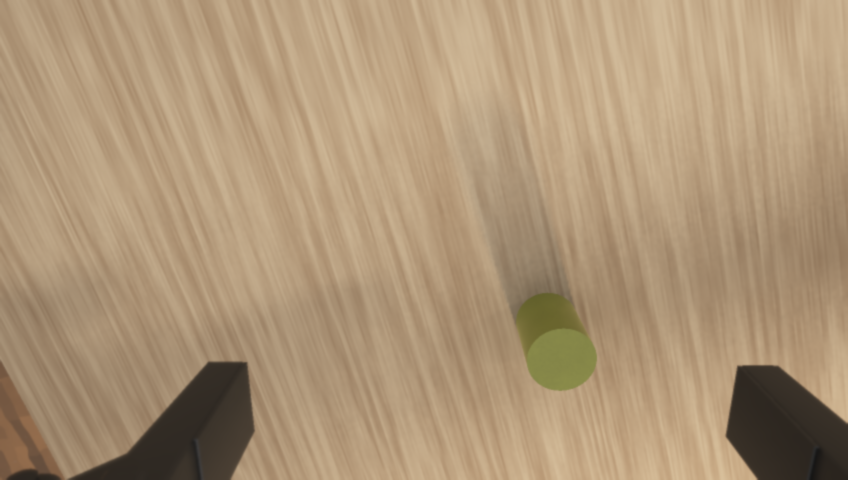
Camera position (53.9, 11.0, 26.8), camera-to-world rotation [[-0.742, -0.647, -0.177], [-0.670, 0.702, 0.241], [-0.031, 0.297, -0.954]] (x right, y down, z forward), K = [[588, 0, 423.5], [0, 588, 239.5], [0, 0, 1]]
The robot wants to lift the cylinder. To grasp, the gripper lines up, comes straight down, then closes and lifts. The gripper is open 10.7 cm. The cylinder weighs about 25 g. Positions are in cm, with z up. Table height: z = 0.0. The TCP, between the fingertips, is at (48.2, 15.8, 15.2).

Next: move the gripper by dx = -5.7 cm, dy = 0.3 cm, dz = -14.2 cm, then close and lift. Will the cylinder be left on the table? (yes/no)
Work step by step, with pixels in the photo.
Open fingertips: (436, 308) and (664, 309)
Their height above the table: 1.1 cm
Way in: clear.
The fingers overlap it by 2.9 cm from their tips.
Width at the pads: 2.9 cm
Once gripped, the pads press on it about 10° from head-on.
Weight: about 25 g
Center of mass: (553, 339), 1.0 cm horizontally from the middle of where it's gripped
The pads can hold that.
Answer: no

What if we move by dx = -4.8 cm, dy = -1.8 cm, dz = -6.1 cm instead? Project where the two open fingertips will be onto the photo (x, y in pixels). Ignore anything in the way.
(456, 347) and (783, 349)

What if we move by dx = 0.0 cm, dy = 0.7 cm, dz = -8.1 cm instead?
(310, 284) and (609, 285)
